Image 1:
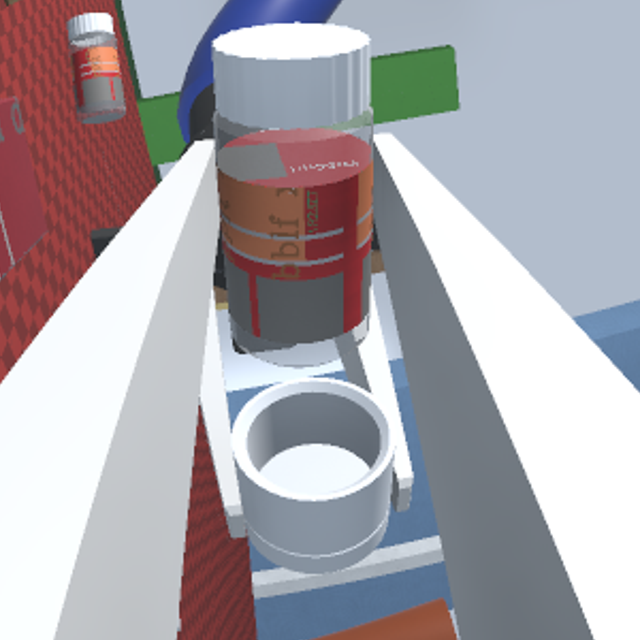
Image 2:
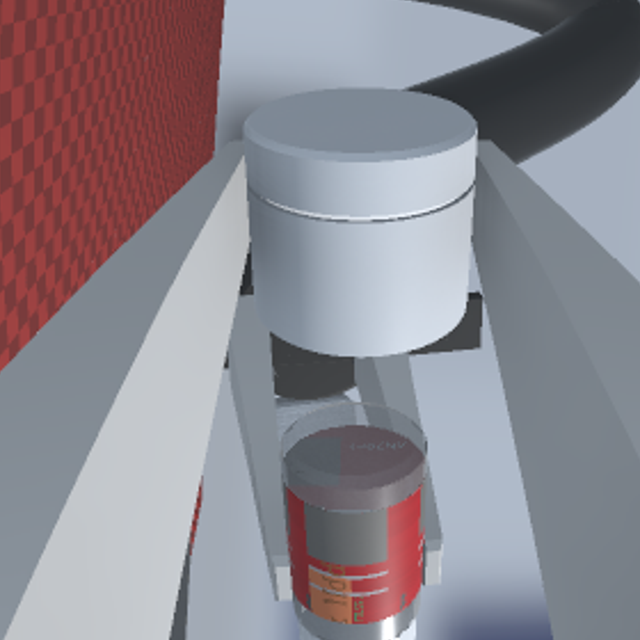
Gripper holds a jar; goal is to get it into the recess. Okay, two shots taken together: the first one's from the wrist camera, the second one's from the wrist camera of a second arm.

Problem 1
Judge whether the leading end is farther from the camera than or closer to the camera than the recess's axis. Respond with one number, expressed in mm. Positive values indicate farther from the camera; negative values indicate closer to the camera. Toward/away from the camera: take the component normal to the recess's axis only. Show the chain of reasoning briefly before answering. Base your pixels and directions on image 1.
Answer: Image 1: leading end at (300, 330), recess at (313, 434)
Image 2: leading end at (353, 436), recess at (360, 297)
Let g be the gap along the axis, d the offset away from image 1's camera, and s the offset to the right in image 1
s ≈ -2.1 mm
In image 1 it looks 22.7 mm out along the axis: 0.65 g + 0.76 d + 0.01 s = 22.7
In image 2 it looks 28.2 mm out along the axis: 0.86 g + 0.5 d - 0.08 s = 28.2
Solving: g = 30.3 mm, d = 4.0 mm
Final answer: 4.0
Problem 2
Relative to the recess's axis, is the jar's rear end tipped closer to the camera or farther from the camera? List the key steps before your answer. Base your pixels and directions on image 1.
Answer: If it were straight, the jar would be seen about 49° from end-on
It's seen about 54° from end-on
Its rear end leans 54 - 49 = 5° farther from the camera, so its leading end points closer to the camera
Final answer: farther
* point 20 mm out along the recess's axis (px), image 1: (311, 376)
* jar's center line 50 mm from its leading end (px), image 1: (293, 108)
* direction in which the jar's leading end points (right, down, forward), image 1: [0.01, 0.90, 0.43]
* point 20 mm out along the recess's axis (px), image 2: (360, 383)
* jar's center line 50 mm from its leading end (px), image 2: (356, 601)
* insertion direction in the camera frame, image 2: [-0.01, -0.93, -0.37]
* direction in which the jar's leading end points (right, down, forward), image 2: [-0.02, -0.96, -0.29]
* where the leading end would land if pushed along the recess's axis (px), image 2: (352, 310)
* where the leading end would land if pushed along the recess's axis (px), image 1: (304, 421)
